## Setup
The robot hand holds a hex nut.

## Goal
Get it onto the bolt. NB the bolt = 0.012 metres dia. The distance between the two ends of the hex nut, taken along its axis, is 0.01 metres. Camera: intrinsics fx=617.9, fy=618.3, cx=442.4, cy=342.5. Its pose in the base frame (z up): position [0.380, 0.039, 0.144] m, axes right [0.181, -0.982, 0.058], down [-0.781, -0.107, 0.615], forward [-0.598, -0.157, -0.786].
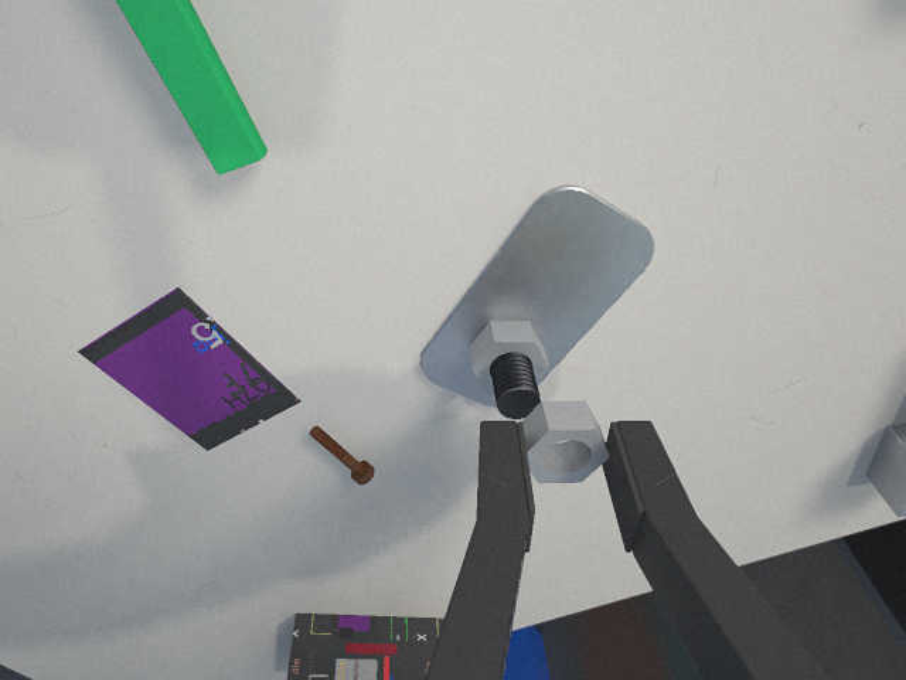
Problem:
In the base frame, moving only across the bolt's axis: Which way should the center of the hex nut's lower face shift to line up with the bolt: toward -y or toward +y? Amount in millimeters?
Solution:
+y, 9.3 mm

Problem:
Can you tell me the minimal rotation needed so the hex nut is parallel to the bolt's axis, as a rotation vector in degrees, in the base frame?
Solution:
[0, 0, 0]

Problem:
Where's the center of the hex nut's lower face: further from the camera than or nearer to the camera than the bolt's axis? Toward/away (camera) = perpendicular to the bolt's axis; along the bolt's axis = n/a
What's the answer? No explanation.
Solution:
further

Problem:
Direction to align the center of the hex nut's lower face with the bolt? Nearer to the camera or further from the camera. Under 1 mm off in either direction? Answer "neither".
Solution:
nearer

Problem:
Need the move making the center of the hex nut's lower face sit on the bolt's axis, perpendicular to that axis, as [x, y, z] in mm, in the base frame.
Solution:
[0.4, 9.3, 0.0]

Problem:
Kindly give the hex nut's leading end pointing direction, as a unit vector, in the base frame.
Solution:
[0.00, 0.00, -1.00]

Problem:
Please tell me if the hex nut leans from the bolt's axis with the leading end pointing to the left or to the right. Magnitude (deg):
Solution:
0 degrees
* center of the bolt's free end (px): [519, 404]
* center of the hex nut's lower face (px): [557, 427]
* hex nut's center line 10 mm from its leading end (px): [565, 456]
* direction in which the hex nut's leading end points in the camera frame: [-0.05, -0.62, 0.79]

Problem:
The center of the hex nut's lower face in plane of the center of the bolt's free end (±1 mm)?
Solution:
no
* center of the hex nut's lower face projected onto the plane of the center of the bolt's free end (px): [552, 409]
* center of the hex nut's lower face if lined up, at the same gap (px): [523, 422]
